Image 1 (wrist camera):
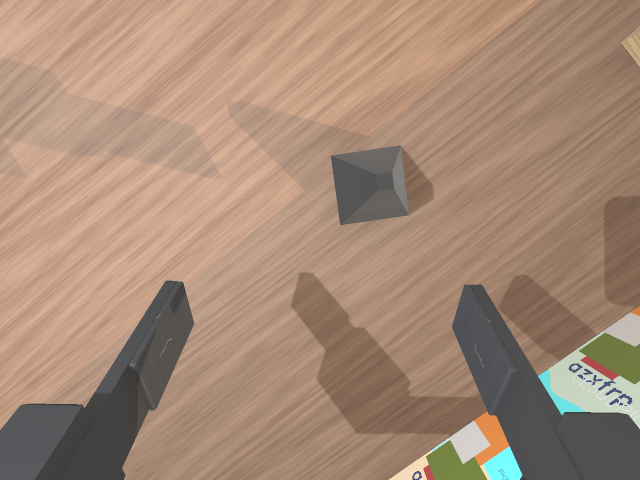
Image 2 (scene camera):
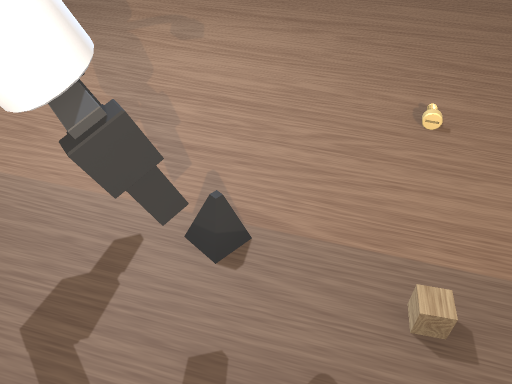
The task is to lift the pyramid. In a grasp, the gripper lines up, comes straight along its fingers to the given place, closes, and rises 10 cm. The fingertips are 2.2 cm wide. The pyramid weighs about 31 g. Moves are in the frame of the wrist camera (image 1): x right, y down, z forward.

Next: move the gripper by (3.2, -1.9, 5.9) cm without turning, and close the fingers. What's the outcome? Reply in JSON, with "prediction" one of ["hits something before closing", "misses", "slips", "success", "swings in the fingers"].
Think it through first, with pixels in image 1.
Open fingertips: (286, 248) and (471, 250)
Their height above the table: 1.6 cm
Way in: clear.
Between the pads: nothing. They close 1.4 cm short of it.
Answer: {"prediction": "misses"}
